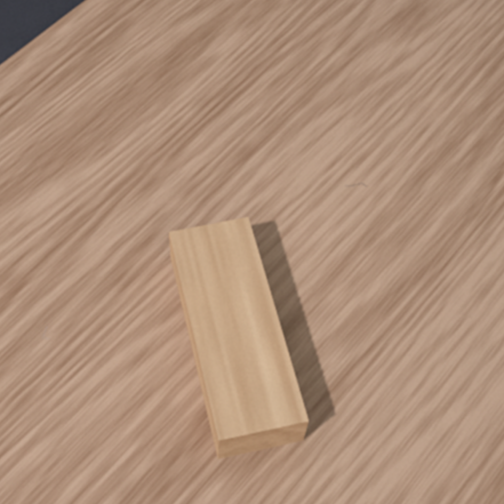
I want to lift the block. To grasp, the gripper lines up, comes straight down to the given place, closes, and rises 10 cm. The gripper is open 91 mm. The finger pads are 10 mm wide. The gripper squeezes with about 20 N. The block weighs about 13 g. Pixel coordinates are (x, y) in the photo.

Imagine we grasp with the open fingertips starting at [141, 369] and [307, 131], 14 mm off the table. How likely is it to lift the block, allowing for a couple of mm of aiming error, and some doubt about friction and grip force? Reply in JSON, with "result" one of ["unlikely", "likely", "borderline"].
{"result": "unlikely"}
